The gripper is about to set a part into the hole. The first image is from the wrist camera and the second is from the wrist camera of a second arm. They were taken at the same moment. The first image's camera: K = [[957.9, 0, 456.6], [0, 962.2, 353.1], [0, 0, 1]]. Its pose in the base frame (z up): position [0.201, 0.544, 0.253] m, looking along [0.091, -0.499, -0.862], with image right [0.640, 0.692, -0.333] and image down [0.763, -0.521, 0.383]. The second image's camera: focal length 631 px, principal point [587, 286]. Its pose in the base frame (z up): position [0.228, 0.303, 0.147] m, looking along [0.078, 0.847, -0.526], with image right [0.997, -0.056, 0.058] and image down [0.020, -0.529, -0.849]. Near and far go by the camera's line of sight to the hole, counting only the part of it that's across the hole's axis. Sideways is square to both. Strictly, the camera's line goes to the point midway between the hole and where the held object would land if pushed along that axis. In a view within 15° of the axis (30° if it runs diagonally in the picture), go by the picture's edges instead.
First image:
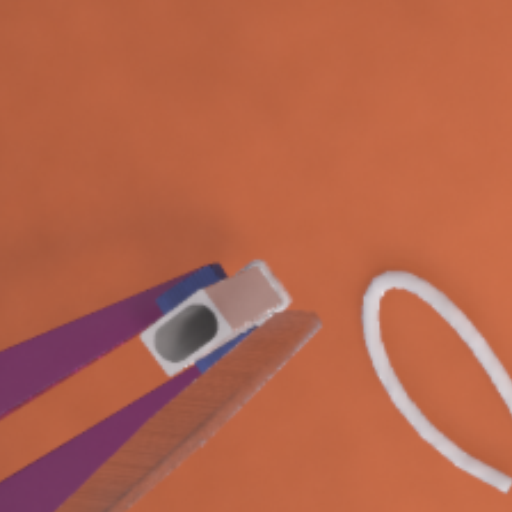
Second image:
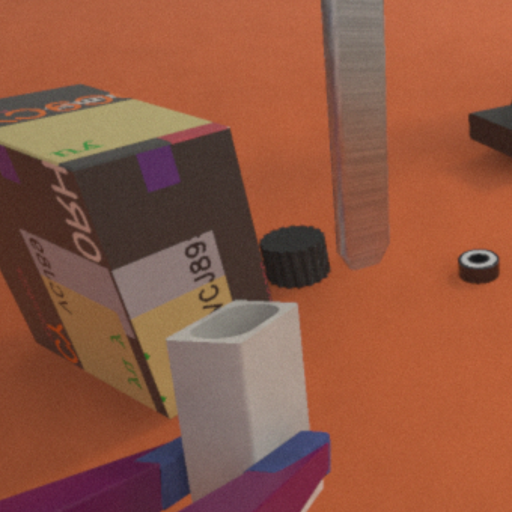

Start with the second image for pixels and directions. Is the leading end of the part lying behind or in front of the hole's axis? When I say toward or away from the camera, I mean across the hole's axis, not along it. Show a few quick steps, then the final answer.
The second image: leading end at [364, 265], hole at [237, 320]
The first image: leading end at [303, 315], hole at [185, 333]
Let g be the gap along the axis, d the offset away from the second image's camera, and s the offset to the right in the second image
s ≈ 22.5 mm
In the second image it looks 8.2 mm out along the axis: 0.95 g + 0.31 d - 0.03 s = 8.2
In the first image it looks -24.0 mm out along the axis: 0.45 g - 0.75 d - 0.49 s = -24.0
Solving: g = 3.1 mm, d = 19.2 mm
Final answer: Behind

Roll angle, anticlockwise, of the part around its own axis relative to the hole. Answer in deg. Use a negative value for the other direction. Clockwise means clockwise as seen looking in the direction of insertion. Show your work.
Across its leading end, its midline runs from [349, 269] to [379, 261]
Matched to the hole, that would run from [358, 271] to [370, 258]
So it's rolled about 37° clockwise
Final answer: -37

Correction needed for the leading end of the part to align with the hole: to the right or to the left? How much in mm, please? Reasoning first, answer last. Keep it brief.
Leading end at [364, 265], hole at [237, 320]
Gap along the axis ≈ 3.0 mm
Pushed straight in, it lands at [365, 279]
Its miss has a component of 130.0 px to the right
Scale that way ≈ 5.77 px/mm
Offset = 130.0 / 5.77 = 22.5 mm
Final answer: 22.5 mm left

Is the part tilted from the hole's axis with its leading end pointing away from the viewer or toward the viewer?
Away

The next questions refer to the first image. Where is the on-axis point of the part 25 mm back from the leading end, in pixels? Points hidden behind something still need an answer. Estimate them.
[257, 357]

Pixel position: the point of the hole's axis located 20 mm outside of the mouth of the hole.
[146, 353]

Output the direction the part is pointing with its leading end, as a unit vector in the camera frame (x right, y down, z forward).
[0.22, -0.37, 0.90]

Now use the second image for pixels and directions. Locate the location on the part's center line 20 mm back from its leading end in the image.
[360, 171]

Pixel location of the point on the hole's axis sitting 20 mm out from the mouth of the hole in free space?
[222, 202]

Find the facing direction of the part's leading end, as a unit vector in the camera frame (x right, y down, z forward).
[-0.11, 0.90, 0.43]

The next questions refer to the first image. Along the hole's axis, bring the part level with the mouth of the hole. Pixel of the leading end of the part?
[307, 312]

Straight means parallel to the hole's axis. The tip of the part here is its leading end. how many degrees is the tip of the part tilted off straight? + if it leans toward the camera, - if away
+8°
